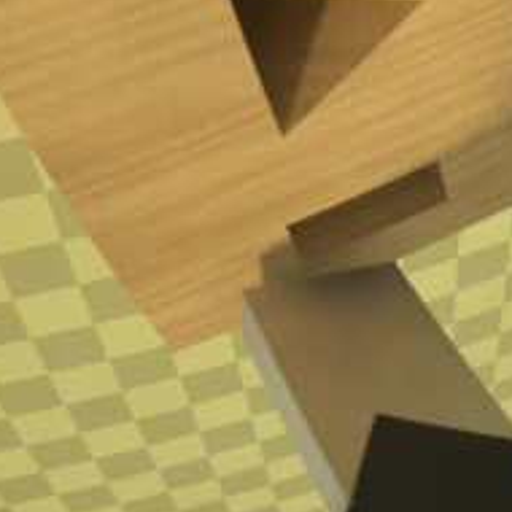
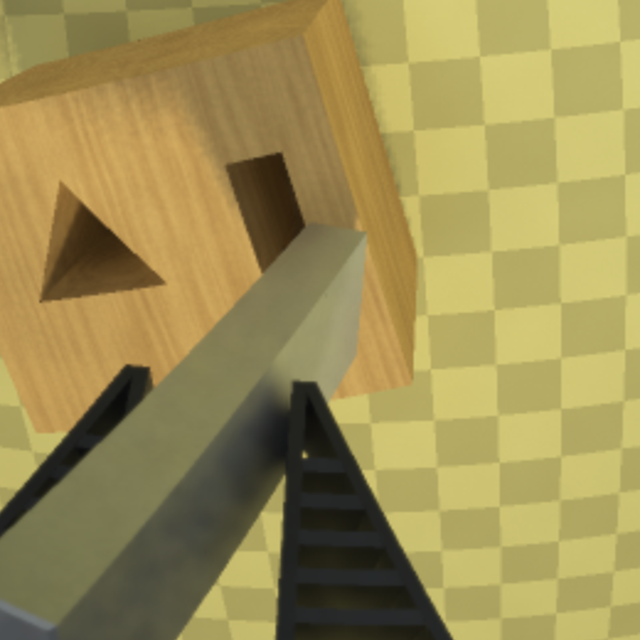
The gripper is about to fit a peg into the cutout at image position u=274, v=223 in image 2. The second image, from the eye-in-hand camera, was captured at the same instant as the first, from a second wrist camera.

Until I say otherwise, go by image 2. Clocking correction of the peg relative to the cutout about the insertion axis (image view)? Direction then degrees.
CCW 20.2 deg

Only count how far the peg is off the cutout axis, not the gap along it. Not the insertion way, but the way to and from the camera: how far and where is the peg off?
5 mm too far from the camera

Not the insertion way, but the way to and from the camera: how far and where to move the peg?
5 mm closer to the camera

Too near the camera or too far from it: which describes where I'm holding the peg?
Too far from it.

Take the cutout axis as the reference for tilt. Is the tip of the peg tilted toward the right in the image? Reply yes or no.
yes

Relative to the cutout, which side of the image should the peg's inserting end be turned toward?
Left

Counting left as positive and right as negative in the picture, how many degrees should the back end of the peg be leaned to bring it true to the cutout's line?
-10.7°

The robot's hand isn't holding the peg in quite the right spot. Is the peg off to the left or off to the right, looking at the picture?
It's off to the right.

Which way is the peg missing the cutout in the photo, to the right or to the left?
It's missing it to the right.
